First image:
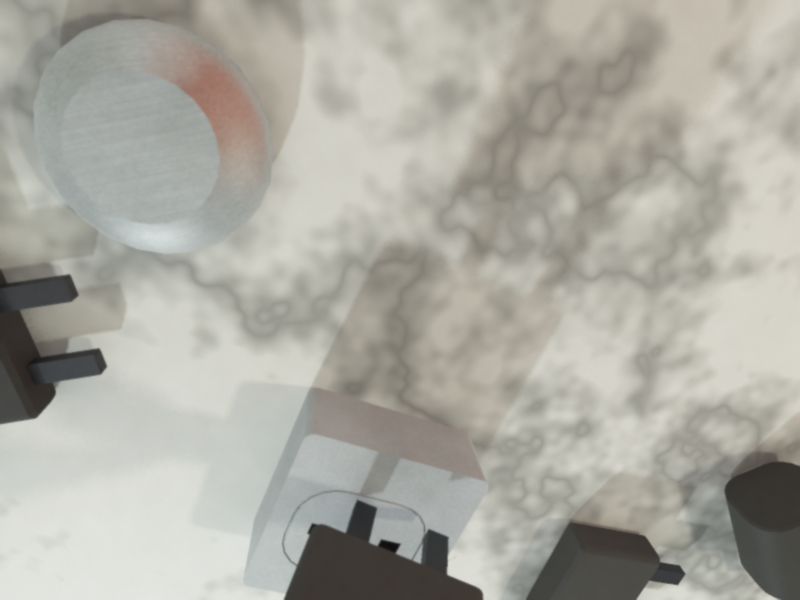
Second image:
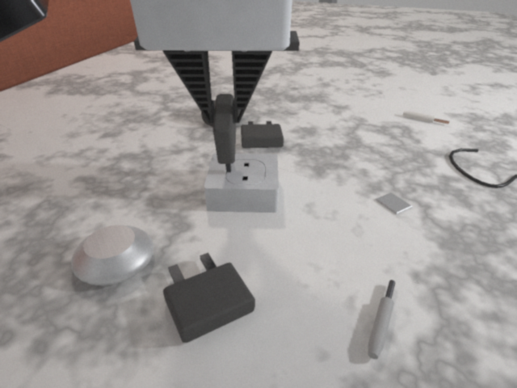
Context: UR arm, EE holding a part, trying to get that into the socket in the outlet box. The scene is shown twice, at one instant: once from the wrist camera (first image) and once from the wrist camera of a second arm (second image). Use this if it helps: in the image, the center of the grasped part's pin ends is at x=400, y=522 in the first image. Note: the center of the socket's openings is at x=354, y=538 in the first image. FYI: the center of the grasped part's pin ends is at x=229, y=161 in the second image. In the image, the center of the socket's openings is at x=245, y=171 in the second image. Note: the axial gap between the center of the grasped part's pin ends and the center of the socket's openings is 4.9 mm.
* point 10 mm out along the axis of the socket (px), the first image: x=356, y=567
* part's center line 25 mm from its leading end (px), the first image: x=388, y=592
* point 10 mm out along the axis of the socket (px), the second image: x=245, y=161
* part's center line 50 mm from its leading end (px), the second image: x=223, y=114
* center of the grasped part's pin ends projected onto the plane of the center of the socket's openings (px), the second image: x=229, y=166
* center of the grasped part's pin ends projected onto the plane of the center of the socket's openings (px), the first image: x=398, y=509

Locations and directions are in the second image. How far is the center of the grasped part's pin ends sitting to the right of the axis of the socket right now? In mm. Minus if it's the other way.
-13.8

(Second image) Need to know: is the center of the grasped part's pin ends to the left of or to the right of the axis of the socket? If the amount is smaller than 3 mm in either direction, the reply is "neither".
left

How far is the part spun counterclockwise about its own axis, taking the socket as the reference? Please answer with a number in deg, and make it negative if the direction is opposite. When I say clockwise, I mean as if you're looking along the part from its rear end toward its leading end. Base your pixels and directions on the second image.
2

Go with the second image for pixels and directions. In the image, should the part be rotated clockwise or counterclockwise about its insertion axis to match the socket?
clockwise

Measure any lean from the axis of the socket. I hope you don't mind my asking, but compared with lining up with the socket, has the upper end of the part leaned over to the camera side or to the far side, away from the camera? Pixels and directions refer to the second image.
Camera side

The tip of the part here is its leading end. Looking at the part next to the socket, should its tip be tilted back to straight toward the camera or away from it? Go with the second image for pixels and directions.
Its tip should be tilted back toward the camera.

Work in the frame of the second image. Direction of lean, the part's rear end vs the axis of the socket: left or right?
left

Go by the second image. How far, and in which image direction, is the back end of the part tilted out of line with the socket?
3° to the left

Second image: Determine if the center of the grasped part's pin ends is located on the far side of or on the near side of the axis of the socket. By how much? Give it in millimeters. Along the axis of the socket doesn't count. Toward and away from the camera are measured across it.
far side, 9.4 mm

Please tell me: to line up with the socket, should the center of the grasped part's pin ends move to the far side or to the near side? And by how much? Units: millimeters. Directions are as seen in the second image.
near side, 9.4 mm
